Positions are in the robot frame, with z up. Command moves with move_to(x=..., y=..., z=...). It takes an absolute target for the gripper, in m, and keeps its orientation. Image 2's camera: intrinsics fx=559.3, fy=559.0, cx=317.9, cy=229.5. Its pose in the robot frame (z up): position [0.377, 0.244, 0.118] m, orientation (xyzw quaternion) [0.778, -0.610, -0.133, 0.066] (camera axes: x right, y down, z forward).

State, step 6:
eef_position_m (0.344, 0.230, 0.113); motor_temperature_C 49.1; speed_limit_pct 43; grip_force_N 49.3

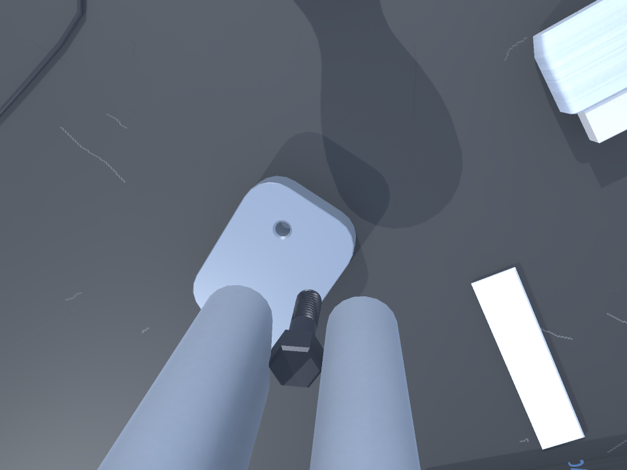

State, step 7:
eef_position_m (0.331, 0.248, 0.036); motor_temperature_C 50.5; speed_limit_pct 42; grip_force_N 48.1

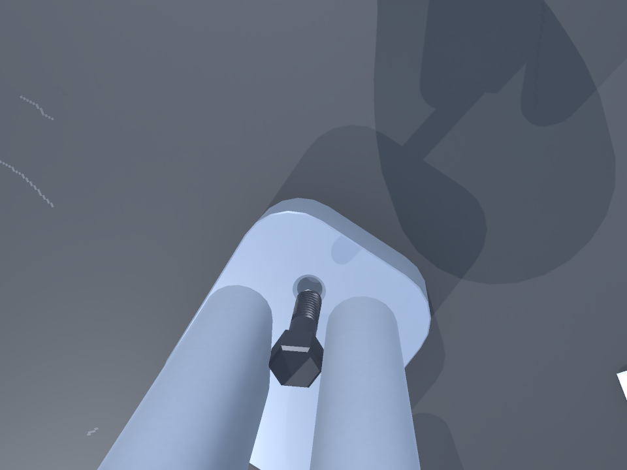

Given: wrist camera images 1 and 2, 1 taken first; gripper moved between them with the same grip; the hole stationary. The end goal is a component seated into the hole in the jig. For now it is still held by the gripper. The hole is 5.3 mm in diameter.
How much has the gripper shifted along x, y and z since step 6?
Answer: (-0.013, 0.018, -0.077)
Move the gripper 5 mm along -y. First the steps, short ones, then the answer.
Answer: Now at (0.331, 0.248, 0.036)
Move by (0.000, -0.005, 0.000)
x: 0.331 + 0.000 = 0.331
y: 0.248 - 0.005 = 0.243
z: 0.036 + 0.000 = 0.036
=> move_to(x=0.331, y=0.243, z=0.036)
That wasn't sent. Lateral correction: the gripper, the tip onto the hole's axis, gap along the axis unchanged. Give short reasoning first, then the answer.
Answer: Now at (0.331, 0.248, 0.036)
Move by (-0.001, 0.001, 0.000)
x: 0.331 - 0.001 = 0.330
y: 0.248 + 0.001 = 0.249
z: 0.036 + 0.000 = 0.036
=> move_to(x=0.330, y=0.249, z=0.036)
